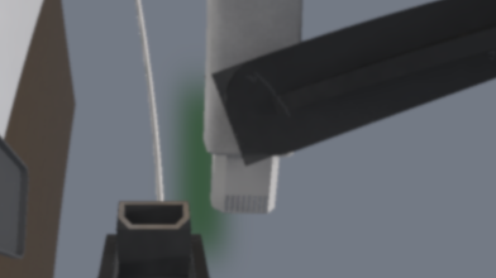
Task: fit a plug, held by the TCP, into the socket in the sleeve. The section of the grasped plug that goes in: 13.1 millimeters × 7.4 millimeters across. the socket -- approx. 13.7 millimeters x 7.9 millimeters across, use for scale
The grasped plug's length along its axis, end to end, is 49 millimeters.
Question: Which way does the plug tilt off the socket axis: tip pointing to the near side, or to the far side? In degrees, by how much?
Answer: Near side, 14°
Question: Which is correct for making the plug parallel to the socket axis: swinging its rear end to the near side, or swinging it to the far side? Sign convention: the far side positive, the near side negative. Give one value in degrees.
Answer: -14
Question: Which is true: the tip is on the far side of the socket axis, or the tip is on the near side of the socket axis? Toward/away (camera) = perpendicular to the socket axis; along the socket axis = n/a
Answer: Near side
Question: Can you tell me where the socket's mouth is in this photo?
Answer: [153, 214]
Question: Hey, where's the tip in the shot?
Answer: [243, 207]
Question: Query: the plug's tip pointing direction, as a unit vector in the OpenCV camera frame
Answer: [0.00, 0.92, 0.40]
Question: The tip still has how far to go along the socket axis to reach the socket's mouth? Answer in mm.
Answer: 6.4 mm
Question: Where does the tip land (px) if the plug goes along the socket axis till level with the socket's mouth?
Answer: [239, 230]
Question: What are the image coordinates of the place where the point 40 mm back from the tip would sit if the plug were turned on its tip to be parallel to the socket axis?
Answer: [263, 16]
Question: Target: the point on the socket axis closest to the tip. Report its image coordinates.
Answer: [153, 191]
